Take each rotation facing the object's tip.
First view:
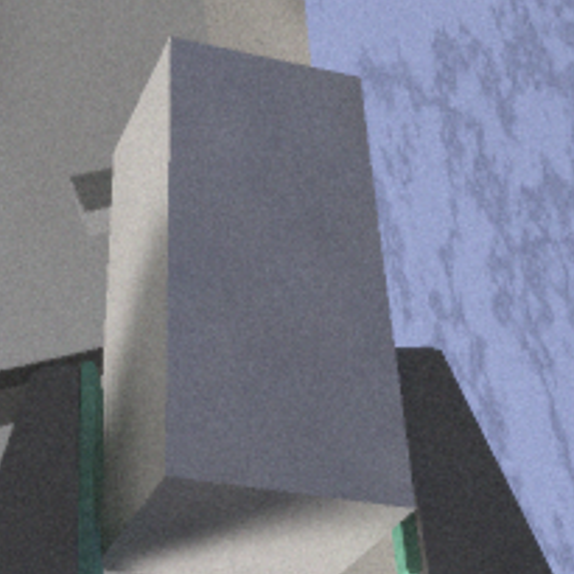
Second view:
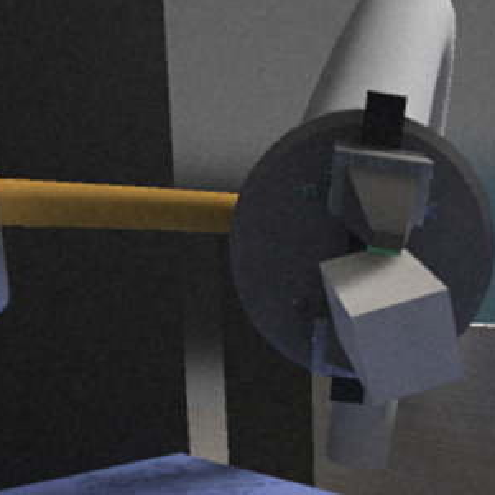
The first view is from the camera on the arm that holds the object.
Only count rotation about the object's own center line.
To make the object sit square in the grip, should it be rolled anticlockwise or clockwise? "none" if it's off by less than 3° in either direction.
clockwise
